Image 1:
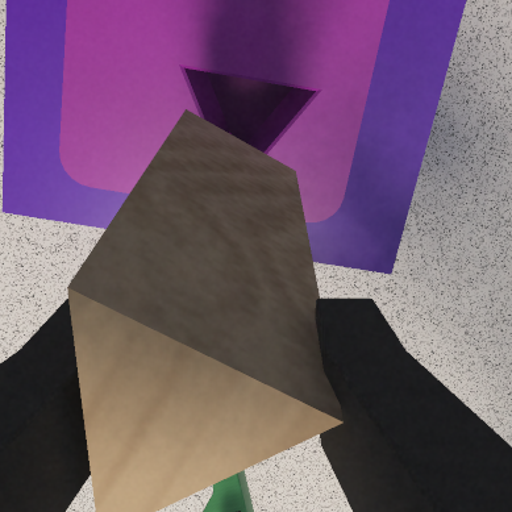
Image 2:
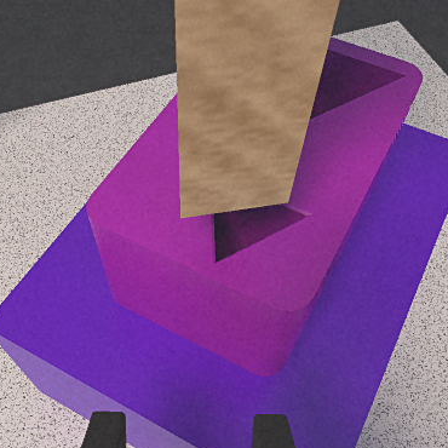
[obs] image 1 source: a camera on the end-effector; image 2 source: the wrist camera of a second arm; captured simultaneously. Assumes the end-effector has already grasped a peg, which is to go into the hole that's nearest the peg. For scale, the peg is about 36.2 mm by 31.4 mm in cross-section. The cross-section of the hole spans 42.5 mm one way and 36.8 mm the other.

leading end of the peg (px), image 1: (224, 171)
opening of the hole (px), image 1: (244, 118)
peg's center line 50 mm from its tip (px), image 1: (212, 228)
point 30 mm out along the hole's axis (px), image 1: (241, 139)
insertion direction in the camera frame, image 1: [0.00, -0.39, 0.92]
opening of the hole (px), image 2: (245, 215)
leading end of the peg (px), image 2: (228, 186)
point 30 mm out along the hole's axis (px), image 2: (252, 160)
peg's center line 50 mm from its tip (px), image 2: (240, 51)
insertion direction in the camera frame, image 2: [0.00, 0.49, 0.87]
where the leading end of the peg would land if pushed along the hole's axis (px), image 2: (224, 231)
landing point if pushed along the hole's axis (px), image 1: (228, 149)
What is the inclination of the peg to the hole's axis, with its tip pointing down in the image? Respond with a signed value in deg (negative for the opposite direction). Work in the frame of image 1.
+1
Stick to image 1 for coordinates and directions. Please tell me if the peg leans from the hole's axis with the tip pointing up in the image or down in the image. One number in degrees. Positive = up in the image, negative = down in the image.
-1
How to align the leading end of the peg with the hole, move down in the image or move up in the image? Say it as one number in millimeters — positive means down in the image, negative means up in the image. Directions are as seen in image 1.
-10
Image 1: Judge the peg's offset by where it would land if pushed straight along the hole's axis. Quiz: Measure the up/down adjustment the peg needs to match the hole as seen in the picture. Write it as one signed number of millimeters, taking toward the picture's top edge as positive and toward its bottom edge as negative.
+10 mm
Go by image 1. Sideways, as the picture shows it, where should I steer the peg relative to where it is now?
Further right
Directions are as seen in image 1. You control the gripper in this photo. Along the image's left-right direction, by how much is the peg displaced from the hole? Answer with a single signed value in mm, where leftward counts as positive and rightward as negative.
+5 mm
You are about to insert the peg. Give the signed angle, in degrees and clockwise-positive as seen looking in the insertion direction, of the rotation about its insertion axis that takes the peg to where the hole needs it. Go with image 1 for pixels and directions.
-20°
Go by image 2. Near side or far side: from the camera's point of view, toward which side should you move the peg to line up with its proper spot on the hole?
Far side
